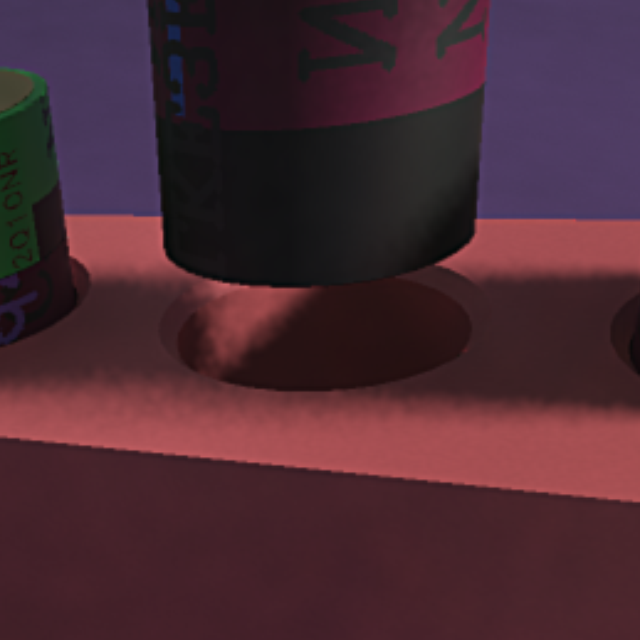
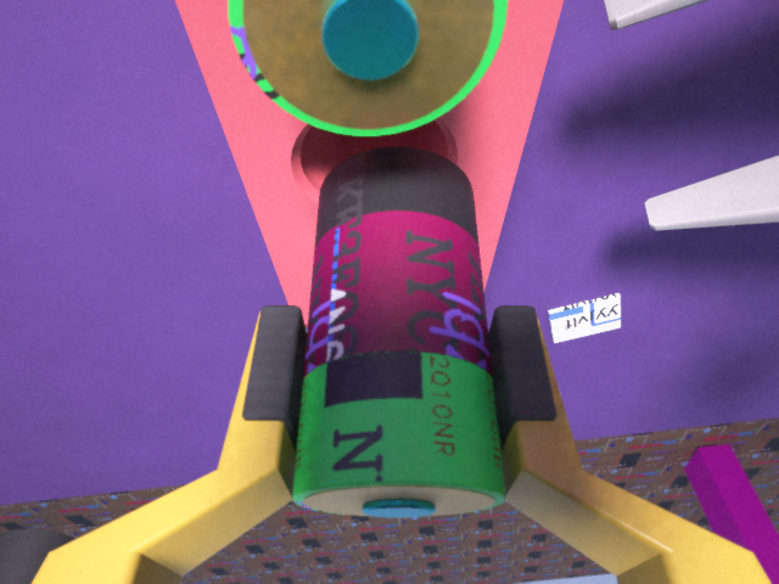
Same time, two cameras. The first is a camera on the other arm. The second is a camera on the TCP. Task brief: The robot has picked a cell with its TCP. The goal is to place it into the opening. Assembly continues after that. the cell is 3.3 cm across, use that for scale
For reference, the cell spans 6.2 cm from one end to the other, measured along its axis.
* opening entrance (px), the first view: (319, 314)
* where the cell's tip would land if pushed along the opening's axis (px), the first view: (316, 330)
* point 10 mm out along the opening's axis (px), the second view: (377, 200)
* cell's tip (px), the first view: (314, 237)
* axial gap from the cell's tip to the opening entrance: 11.3 mm
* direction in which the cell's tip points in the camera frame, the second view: [0.00, -0.86, 0.51]
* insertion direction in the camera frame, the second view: [-0.07, -0.86, 0.51]
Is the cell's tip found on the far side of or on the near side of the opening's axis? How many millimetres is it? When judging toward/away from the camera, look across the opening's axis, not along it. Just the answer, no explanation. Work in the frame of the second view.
near side, 0.4 mm
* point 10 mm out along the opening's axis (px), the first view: (318, 234)
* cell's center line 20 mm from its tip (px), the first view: (314, 47)
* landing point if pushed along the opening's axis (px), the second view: (392, 163)
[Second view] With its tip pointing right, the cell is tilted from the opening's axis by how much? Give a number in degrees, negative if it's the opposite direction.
4
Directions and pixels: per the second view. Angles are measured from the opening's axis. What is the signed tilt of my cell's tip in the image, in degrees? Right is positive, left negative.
4°
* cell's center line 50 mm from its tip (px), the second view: (398, 434)
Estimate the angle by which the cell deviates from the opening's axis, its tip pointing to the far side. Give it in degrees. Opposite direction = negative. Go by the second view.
0
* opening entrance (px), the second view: (375, 166)
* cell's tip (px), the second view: (396, 201)
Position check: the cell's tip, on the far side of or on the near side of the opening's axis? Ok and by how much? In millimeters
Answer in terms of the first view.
near side, 4.0 mm
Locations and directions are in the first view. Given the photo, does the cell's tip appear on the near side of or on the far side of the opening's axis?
near side
